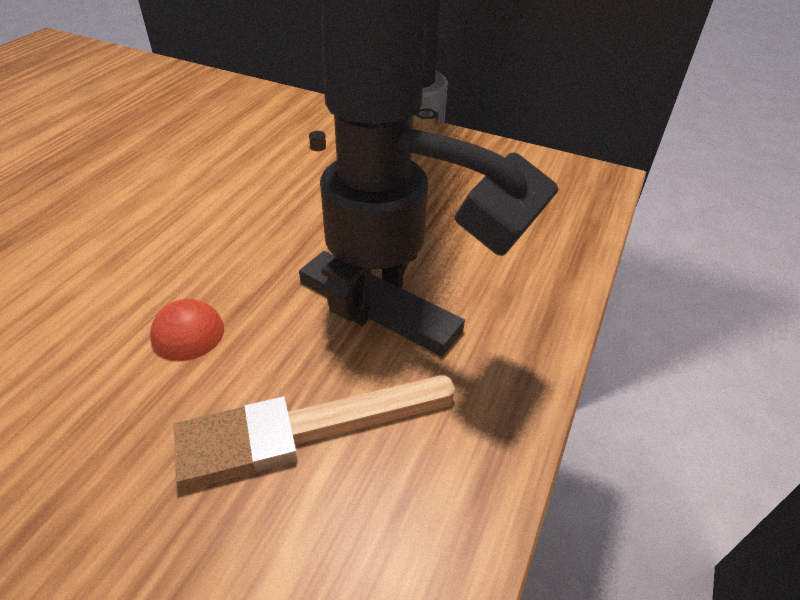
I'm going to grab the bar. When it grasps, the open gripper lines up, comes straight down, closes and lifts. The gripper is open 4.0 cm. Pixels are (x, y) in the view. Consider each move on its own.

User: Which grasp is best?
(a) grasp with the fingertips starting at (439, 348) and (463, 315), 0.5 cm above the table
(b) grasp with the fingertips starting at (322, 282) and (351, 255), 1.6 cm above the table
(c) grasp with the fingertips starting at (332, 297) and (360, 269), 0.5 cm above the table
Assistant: (c)

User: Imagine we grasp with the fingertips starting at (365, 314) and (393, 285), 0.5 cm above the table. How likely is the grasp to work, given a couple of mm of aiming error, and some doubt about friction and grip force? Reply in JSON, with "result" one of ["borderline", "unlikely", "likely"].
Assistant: {"result": "borderline"}

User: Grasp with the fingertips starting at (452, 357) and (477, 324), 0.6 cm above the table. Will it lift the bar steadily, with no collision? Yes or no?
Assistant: No
